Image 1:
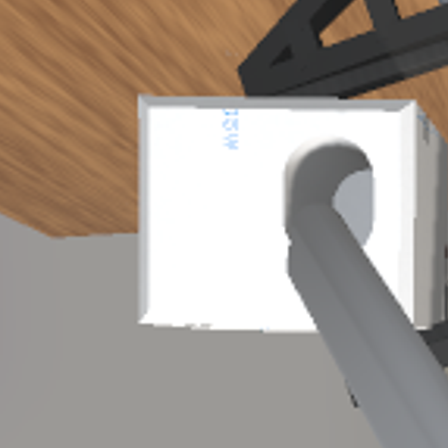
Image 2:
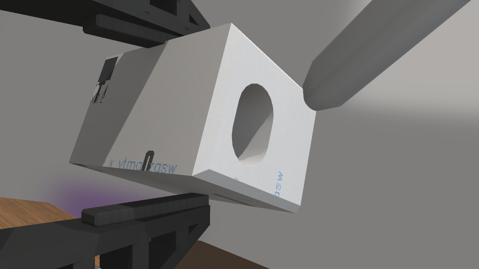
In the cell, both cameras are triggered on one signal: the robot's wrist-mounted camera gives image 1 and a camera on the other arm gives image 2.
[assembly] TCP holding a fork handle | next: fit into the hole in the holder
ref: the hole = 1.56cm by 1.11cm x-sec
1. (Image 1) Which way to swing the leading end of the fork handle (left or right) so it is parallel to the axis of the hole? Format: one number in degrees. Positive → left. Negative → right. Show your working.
Leading end at [307, 234]
30 mm back along its center line: [370, 339]
If it were straight, that would be at [248, 209]
The difference has a component of 111.0 px right
At about 10.15 px/mm, that's 111.0 / 10.15 = 10.9 mm
Its tail end leans asin(10.9 / 30) = 21° that way, so its leading end points left
So: -21
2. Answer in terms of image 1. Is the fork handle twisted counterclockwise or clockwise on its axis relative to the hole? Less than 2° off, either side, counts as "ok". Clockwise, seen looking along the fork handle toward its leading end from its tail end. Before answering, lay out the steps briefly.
Across its leading end, its midline runs from [292, 232] to [322, 235]
Matched to the hole, that would run from [292, 234] to [322, 233]
So it's rolled about 8° clockwise
So: clockwise
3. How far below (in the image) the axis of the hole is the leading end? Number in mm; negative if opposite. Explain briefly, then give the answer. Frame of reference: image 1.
Leading end at [307, 234], hole at [328, 199]
Gap along the axis ≈ 10.4 mm
Pushed straight in, it lands at [323, 240]
Its miss has a component of 41.8 px down in the image
Scale that way ≈ 8.19 px/mm
Offset = 41.8 / 8.19 = 5.1 mm
So: 5.1
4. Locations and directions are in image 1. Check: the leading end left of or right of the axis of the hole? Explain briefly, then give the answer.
Leading end at [307, 234], hole at [328, 199]
Gap along the axis ≈ 10.4 mm
Pushed straight in, it lands at [323, 240]
Its miss has a component of 5.5 px left
Scale that way ≈ 8.22 px/mm
Offset = 5.5 / 8.22 = 0.7 mm
So: left
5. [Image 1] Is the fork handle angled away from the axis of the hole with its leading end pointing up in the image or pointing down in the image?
up
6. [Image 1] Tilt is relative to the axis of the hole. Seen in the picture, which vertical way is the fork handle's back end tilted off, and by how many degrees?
Down, 25°
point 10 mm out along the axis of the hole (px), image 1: [313, 190]
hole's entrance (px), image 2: [254, 124]
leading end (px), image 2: [311, 96]
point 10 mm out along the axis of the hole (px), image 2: [302, 123]
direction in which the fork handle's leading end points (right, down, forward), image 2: [-0.51, 0.52, 0.69]
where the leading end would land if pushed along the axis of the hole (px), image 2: [261, 100]
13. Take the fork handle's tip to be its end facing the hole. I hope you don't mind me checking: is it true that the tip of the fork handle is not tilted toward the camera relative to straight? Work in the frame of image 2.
Yes
